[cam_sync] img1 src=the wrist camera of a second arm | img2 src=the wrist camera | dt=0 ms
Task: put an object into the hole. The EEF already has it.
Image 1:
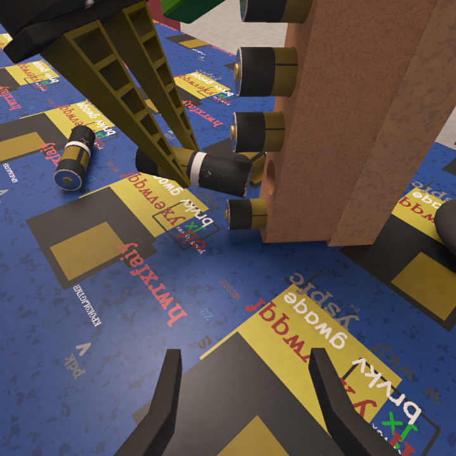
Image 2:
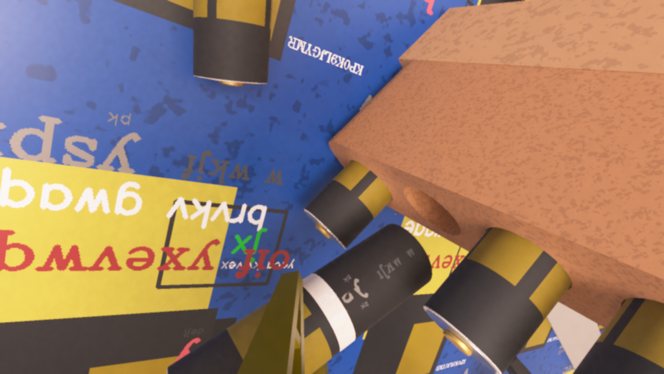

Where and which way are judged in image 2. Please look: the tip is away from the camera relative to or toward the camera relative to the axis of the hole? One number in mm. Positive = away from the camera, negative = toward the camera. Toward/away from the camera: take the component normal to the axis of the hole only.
2.8
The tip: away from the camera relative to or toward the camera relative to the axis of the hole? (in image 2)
away
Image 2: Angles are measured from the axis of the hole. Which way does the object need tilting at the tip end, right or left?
Left
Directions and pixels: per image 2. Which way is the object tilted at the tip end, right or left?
Right
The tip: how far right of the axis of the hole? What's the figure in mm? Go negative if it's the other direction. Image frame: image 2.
3.0
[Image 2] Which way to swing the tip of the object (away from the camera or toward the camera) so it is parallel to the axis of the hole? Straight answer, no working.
toward
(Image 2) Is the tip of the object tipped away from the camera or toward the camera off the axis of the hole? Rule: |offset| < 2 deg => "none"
away
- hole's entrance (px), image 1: (270, 177)
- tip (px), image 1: (248, 181)
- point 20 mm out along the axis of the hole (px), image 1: (238, 178)
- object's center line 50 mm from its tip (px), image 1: (171, 163)
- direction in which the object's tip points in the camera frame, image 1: [0.96, 0.25, -0.14]
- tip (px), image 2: (407, 253)
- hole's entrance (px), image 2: (430, 211)
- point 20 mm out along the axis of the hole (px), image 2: (388, 259)
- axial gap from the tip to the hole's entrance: 14.4 mm
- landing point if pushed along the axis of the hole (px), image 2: (436, 219)
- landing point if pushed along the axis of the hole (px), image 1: (272, 180)
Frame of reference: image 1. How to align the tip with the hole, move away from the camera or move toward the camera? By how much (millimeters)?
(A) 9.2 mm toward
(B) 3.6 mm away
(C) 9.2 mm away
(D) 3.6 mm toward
B
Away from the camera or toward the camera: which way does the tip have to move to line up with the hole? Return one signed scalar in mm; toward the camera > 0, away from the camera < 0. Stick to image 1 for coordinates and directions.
-3.6
